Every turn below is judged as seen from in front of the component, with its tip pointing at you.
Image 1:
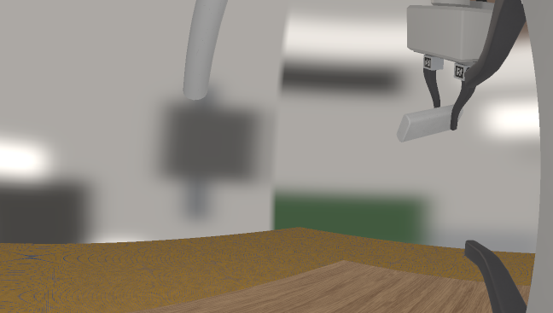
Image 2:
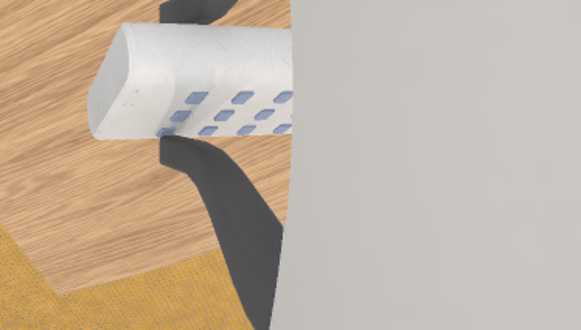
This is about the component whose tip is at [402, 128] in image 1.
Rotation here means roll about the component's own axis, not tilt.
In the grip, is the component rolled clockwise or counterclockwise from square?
Clockwise
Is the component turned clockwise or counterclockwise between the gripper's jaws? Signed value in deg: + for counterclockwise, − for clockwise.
-26.8
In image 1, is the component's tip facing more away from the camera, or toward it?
Toward
